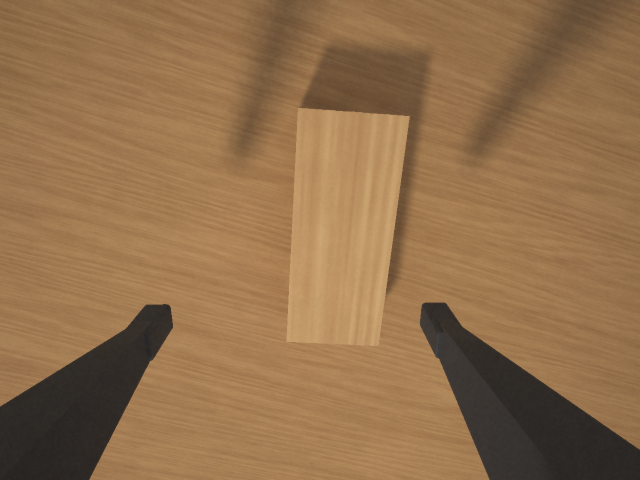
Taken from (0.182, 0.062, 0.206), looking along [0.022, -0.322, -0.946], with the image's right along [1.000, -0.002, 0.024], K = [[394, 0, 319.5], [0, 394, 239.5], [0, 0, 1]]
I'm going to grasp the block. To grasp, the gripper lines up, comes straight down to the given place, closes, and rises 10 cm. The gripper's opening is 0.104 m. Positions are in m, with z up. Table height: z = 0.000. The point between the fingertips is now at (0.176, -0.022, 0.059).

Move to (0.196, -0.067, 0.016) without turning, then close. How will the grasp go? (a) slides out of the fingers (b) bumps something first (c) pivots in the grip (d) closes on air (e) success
d
